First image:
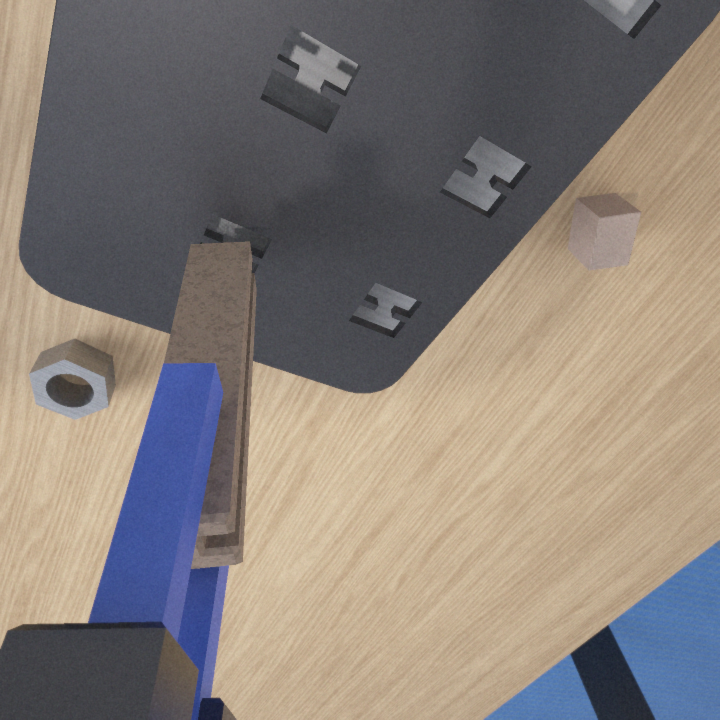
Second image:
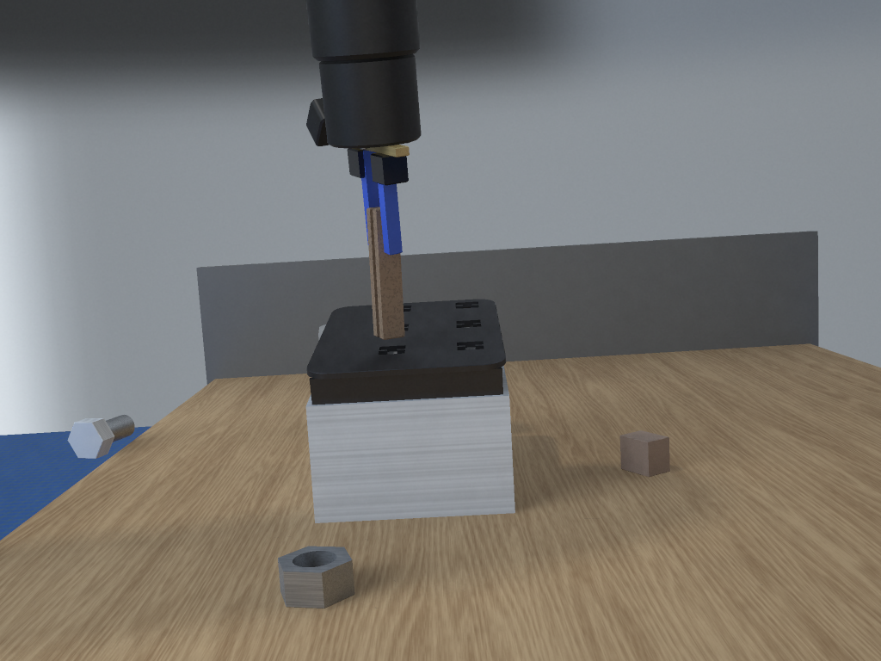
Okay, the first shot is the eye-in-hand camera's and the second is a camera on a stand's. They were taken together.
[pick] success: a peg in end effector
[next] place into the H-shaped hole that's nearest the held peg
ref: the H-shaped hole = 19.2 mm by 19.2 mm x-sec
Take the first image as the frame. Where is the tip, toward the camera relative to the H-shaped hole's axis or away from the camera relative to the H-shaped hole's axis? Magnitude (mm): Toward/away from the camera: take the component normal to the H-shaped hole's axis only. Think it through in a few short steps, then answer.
The first image: tip at [225, 265], H-shaped hole at [231, 250]
The second image: tip at [389, 336], H-shaped hole at [392, 350]
Let g be the gap along the axis, d the offset away from the first image's camera, and s the offset to the right in the first image
s ≈ -1.1 mm
In the first image it looks 4.9 mm out along the axis: 0.58 g + 0.82 d = 4.9
In the second image it looks 9.6 mm out along the axis: 0.95 g - 0.3 d + 0.03 s = 9.6
Solving: g = 9.8 mm, d = -1.0 mm
Final answer: Toward, 1.0 mm
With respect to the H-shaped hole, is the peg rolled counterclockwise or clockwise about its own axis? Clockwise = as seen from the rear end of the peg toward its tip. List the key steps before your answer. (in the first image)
Across its tip, its midline runs from [200, 267] to [250, 264]
Matched to the H-shaped hole, that would run from [200, 256] to [248, 274]
So it's rolled about 28° counterclockwise
Final answer: Counterclockwise
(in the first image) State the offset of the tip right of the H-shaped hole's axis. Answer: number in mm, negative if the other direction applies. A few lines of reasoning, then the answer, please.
Tip at [225, 265], H-shaped hole at [231, 250]
Gap along the axis ≈ 9.9 mm
Pushed straight in, it lands at [228, 247]
Its miss has a component of 3.7 px left
Scale that way ≈ 3.29 px/mm
Offset = 3.7 / 3.29 = 1.1 mm
Final answer: -1.1
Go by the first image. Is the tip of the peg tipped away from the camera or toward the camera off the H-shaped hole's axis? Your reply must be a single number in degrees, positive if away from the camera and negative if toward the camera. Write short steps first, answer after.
If it were straight, the peg would be seen about 37° from end-on
It's seen about 33° from end-on
Its rear end leans 37 - 33 = 4° toward the camera, so its tip points away from the camera
Final answer: 4
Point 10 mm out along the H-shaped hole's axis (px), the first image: [228, 269]
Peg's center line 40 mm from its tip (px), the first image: [213, 352]
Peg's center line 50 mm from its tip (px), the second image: [385, 268]
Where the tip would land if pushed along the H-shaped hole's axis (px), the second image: [390, 349]
